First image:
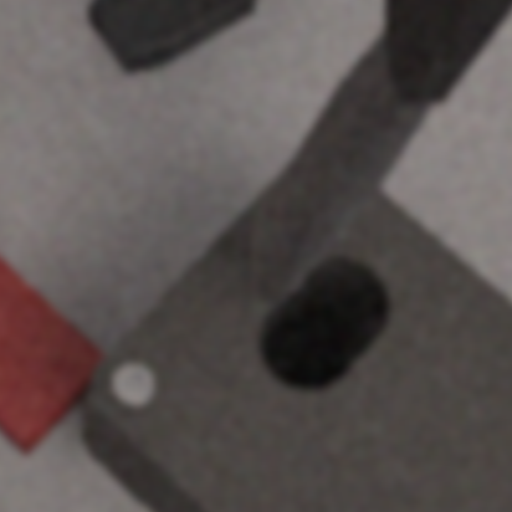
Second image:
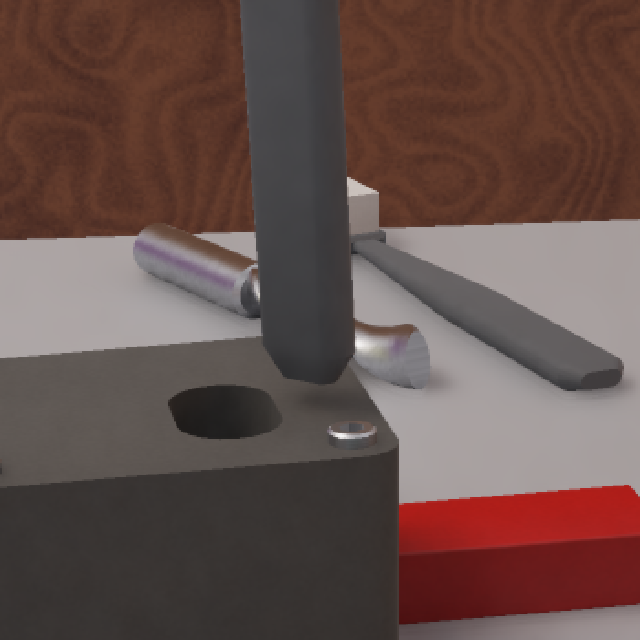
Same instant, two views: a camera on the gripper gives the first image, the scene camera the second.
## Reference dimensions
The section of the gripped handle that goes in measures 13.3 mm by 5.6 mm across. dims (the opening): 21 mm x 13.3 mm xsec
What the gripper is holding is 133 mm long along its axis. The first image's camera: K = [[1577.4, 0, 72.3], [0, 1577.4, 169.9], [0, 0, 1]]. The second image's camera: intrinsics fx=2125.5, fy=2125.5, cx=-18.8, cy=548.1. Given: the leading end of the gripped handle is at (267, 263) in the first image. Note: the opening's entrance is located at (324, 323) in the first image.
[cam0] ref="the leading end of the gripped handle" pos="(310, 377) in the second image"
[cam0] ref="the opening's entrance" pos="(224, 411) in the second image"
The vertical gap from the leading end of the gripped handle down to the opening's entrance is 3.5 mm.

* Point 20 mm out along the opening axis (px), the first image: (352, 286)
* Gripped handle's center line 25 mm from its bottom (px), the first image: (303, 212)
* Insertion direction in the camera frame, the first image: [-0.02, 0.32, 0.95]
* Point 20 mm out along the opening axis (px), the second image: (219, 258)
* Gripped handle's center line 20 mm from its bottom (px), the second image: (301, 223)
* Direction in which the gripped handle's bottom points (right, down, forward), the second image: [0.12, 0.91, 0.40]
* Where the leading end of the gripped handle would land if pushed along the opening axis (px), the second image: (310, 403)
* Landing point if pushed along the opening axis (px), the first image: (263, 270)

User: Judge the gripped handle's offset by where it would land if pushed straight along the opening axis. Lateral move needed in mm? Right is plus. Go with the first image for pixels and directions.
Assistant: 8.1 mm

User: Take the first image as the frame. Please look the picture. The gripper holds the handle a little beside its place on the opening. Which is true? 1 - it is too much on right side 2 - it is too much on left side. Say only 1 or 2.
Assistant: 2

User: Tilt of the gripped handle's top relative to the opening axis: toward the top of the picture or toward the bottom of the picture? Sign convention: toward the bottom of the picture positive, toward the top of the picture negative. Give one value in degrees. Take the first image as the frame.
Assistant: 1.1

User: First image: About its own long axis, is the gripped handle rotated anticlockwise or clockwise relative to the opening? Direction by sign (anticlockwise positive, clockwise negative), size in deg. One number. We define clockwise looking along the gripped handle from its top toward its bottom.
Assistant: 40.8

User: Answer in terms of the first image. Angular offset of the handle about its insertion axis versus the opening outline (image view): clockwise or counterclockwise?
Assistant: counterclockwise

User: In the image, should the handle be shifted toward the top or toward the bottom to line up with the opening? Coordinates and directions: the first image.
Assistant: Toward the bottom

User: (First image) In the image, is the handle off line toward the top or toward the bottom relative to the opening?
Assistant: Toward the top

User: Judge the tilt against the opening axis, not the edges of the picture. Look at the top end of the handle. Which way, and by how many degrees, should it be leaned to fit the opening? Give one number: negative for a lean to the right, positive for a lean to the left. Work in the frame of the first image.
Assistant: +2.3°

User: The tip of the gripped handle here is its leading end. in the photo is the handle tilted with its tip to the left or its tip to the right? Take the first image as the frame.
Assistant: left
